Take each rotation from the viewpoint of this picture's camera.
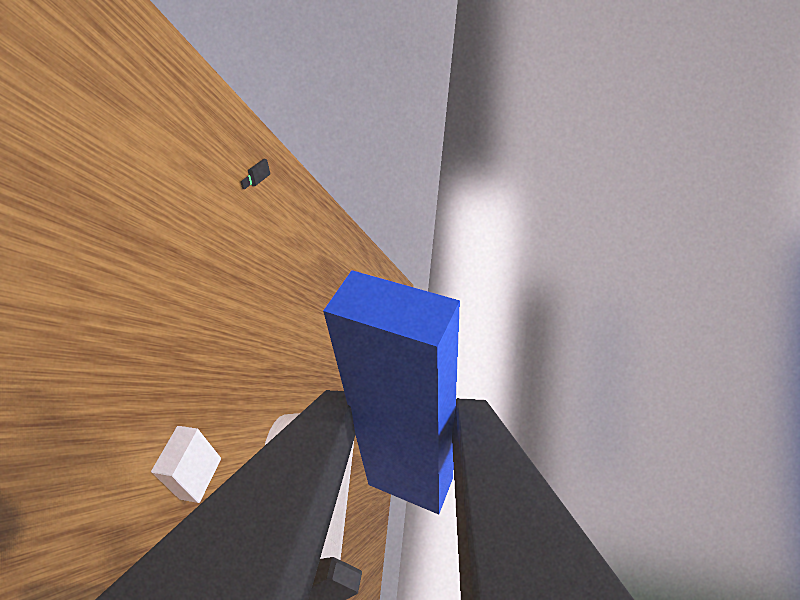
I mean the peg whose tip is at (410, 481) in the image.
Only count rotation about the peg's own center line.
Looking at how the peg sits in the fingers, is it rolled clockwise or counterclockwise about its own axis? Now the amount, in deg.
clockwise, 19.7°
